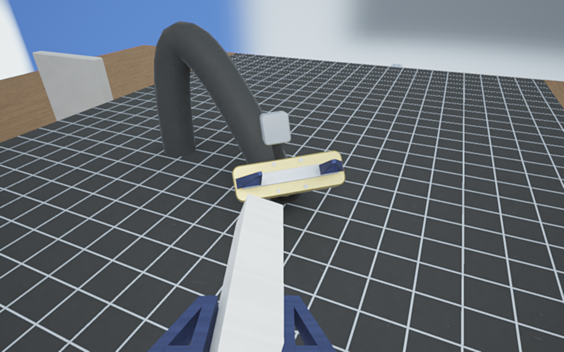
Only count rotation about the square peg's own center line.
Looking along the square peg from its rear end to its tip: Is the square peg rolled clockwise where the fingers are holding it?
yes
